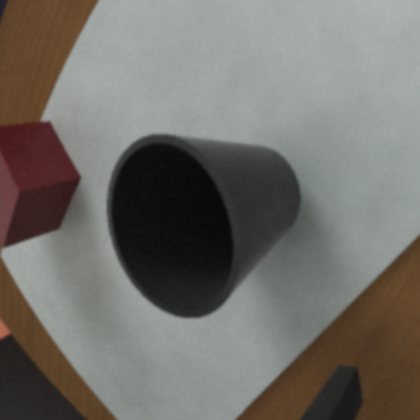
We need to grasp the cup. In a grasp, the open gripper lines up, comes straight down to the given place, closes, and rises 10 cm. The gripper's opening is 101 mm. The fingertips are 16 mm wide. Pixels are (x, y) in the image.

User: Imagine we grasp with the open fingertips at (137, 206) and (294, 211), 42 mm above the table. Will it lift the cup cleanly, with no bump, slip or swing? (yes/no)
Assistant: yes
